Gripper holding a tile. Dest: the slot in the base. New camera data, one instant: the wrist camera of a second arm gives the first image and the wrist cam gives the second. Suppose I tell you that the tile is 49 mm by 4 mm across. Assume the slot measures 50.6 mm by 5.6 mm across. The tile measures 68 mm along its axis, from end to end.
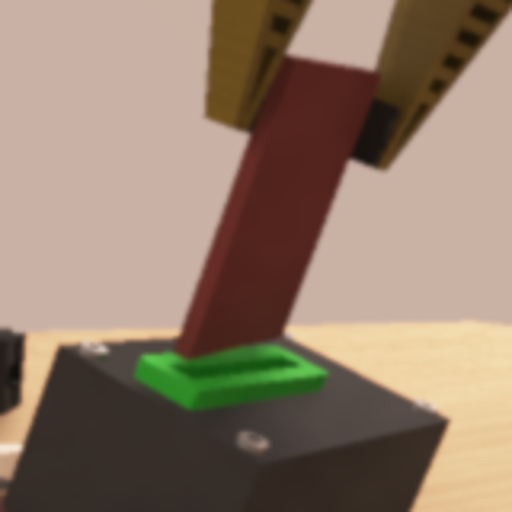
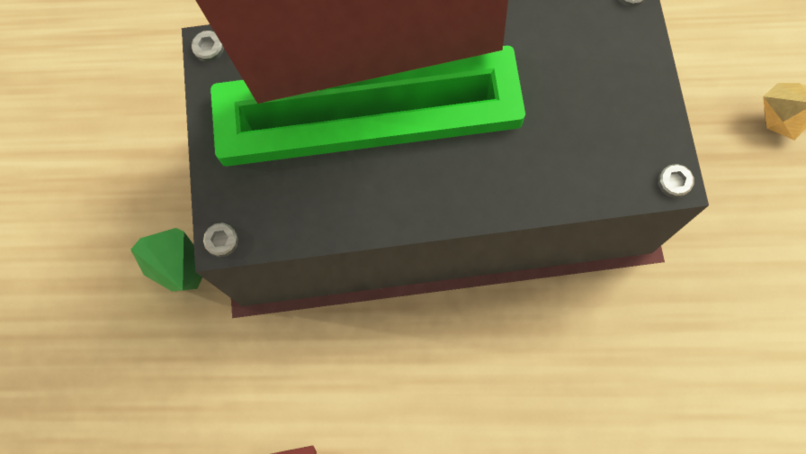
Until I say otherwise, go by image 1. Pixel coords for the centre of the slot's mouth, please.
(240, 365)
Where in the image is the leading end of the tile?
(230, 345)
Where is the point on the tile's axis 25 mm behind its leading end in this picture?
(267, 245)
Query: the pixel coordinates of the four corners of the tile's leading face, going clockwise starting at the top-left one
(172, 353), (268, 330), (282, 337), (187, 361)
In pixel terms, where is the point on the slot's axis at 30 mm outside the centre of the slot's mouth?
(287, 243)
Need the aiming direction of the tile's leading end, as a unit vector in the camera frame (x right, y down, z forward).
[-0.28, 0.93, 0.25]
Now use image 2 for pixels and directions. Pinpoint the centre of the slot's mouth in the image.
(366, 101)
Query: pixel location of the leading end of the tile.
(377, 68)
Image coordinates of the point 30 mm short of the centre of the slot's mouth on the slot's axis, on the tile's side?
(352, 24)
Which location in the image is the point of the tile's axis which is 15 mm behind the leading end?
(369, 30)
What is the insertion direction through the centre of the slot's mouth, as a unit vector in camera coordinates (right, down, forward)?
[0.04, 0.26, 0.96]
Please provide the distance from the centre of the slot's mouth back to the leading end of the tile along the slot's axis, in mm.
2.4
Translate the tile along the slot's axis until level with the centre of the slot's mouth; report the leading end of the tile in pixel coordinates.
(378, 73)
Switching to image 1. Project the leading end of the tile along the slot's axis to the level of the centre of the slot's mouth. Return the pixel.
(227, 354)
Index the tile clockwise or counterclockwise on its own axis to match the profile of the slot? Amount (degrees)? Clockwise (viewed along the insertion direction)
4 deg clockwise
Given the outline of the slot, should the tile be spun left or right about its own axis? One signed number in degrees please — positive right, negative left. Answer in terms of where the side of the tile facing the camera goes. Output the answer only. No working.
-4
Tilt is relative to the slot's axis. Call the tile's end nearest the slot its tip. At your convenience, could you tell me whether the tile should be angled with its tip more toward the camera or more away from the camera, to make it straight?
Toward
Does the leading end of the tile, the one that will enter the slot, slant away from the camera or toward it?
away
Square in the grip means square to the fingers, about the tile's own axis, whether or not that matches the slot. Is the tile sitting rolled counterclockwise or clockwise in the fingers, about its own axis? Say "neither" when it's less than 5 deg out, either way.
counterclockwise
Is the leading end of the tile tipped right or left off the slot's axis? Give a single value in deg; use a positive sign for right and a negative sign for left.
1
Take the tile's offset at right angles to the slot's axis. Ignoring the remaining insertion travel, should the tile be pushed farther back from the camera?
No.
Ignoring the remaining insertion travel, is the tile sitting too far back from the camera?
Yes.
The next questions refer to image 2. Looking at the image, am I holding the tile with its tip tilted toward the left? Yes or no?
No
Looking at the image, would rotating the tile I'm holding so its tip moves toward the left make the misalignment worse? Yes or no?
No
